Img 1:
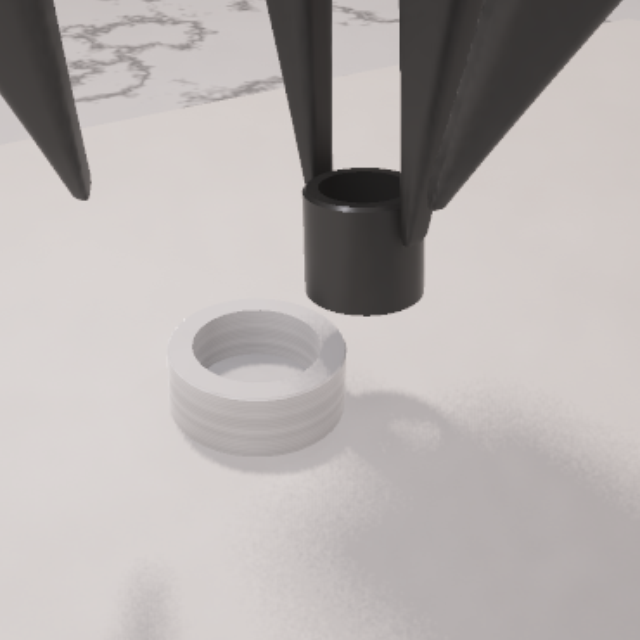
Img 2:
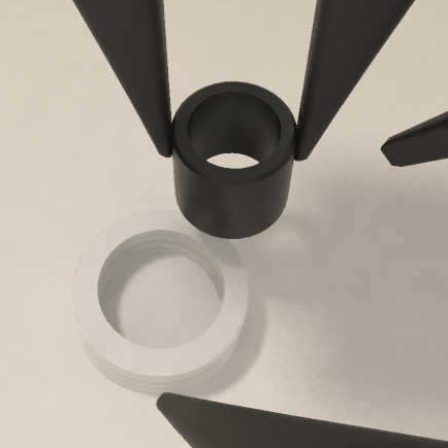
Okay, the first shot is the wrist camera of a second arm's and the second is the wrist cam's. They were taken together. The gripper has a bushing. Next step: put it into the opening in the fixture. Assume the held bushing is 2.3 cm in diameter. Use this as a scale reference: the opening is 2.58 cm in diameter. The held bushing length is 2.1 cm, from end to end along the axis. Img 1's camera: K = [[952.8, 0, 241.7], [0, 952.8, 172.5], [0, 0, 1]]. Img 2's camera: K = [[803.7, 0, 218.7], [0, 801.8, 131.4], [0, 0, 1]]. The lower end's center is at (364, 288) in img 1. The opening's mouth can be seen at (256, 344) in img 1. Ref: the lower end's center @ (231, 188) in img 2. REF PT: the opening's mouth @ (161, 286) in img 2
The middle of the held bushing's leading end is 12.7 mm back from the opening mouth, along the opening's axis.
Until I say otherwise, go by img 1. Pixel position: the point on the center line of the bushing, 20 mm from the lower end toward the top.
(363, 192)

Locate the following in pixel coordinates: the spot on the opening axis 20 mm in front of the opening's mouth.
(256, 255)

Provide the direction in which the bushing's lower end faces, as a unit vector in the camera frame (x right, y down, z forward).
[0.05, 0.94, 0.33]

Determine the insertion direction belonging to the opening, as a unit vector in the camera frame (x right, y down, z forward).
[0.01, 0.92, 0.40]

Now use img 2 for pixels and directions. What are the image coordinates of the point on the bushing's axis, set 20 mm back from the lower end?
(234, 132)

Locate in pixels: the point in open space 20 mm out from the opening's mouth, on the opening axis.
(165, 243)

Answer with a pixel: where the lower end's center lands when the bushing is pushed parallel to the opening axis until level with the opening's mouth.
(225, 217)

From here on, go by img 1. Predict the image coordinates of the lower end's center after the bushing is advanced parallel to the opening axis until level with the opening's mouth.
(361, 343)

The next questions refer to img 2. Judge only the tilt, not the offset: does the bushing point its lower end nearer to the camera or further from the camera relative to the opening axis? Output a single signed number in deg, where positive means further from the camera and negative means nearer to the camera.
0

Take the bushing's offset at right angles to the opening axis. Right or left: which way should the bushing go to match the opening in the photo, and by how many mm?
Left, 11 mm

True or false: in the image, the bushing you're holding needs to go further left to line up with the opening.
True

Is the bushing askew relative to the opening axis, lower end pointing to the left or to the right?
right

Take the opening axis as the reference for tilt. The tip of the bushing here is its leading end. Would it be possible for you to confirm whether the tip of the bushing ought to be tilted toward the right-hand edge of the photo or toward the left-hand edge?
It ought to be tilted toward the left-hand edge.

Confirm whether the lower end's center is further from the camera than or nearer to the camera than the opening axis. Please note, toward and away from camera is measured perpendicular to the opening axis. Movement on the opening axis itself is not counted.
further

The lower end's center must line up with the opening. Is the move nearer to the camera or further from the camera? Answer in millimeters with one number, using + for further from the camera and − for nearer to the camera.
-18

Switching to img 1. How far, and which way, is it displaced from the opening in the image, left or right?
21 mm right

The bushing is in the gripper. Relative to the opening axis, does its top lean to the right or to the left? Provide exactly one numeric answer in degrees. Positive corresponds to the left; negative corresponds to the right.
3
